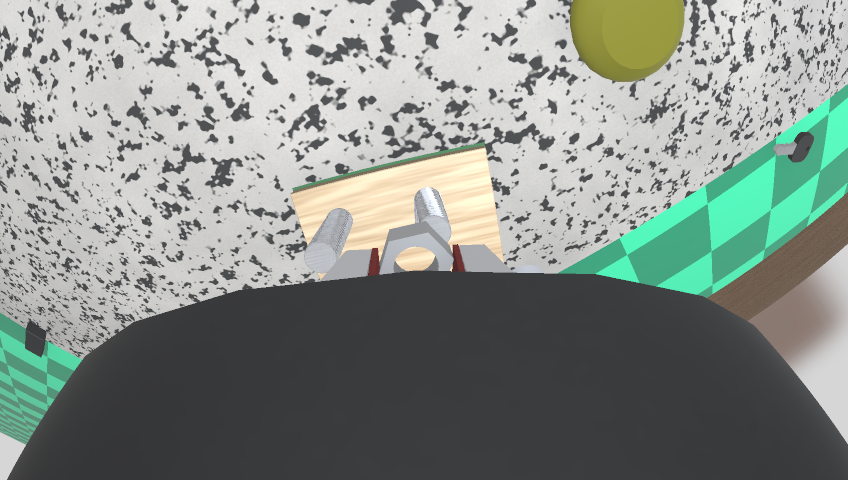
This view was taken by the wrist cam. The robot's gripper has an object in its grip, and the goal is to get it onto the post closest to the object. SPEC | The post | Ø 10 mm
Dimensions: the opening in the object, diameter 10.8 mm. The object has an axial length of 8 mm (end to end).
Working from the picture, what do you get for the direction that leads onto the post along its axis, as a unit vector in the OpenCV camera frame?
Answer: [-0.03, -0.39, 0.92]

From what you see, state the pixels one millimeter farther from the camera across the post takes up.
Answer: 3.5

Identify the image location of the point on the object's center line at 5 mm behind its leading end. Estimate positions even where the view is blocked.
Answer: [415, 261]

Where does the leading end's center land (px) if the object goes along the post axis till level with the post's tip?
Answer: [414, 244]

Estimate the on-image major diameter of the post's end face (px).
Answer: 35

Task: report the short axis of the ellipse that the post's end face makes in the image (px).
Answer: 33

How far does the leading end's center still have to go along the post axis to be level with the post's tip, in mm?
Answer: 6.1 mm

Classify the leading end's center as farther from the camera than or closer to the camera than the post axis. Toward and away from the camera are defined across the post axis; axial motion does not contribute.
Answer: Farther

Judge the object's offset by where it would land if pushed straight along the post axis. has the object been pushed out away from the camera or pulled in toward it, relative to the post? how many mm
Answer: pushed out away from the camera, 2.6 mm

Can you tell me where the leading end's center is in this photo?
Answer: [414, 253]

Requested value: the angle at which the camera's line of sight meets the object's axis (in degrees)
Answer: 24

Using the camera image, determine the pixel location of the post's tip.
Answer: [433, 233]

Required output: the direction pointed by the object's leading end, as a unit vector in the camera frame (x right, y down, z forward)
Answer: [-0.07, -0.39, 0.92]

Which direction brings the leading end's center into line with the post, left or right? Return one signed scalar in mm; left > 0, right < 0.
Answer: -5.6

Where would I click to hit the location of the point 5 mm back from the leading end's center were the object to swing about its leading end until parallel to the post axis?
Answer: [414, 261]

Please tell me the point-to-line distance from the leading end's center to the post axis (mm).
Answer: 6.2

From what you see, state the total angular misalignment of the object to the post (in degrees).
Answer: 2
